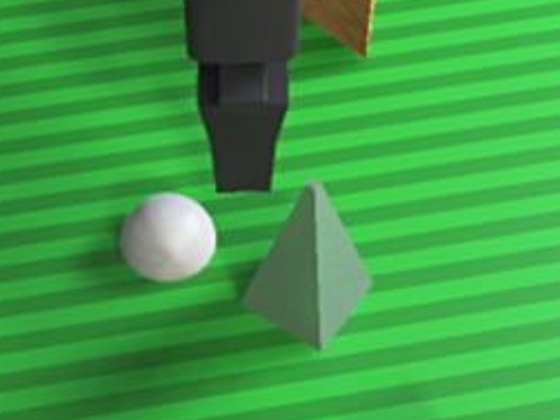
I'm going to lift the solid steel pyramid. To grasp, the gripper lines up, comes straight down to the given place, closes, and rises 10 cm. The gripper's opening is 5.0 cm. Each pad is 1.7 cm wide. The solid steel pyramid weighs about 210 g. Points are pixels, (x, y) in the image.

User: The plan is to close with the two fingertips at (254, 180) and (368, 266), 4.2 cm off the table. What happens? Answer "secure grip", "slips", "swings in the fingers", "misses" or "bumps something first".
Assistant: secure grip
